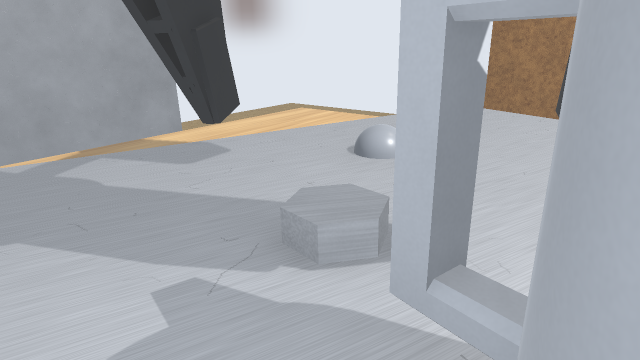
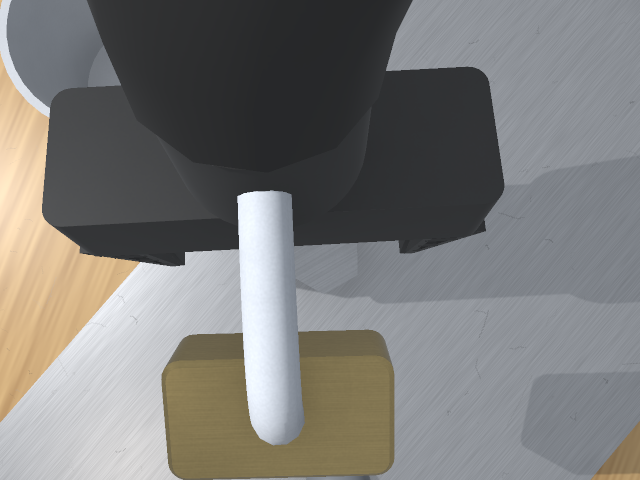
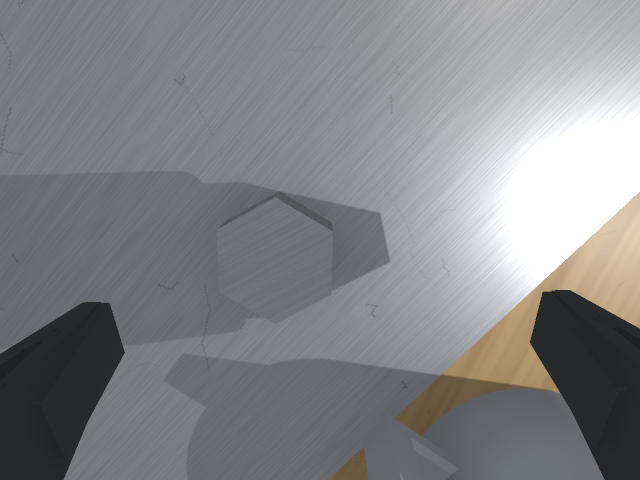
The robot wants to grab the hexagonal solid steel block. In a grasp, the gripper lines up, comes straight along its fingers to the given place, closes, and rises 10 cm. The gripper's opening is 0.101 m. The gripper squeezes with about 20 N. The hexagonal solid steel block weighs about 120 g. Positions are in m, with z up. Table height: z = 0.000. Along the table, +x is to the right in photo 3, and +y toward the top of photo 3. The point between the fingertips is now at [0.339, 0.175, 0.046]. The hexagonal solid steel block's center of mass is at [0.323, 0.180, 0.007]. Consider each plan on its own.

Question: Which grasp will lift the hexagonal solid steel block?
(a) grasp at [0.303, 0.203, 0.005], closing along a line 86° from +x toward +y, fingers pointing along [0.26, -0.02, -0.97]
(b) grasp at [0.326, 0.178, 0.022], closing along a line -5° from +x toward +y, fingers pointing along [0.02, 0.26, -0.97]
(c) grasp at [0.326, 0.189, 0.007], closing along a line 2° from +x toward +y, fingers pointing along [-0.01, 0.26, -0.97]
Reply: (c)

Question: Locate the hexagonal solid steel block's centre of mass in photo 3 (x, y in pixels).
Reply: [277, 256]

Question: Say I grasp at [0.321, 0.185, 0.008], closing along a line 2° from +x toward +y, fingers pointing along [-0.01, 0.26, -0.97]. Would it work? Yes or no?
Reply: Yes

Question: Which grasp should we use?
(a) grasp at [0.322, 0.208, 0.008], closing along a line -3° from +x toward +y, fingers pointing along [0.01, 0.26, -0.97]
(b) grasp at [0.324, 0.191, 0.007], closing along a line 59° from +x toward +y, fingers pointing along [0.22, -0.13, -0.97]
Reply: (b)

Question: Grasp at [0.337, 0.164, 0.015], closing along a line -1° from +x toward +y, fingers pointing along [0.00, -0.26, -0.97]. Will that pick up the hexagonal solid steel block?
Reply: No
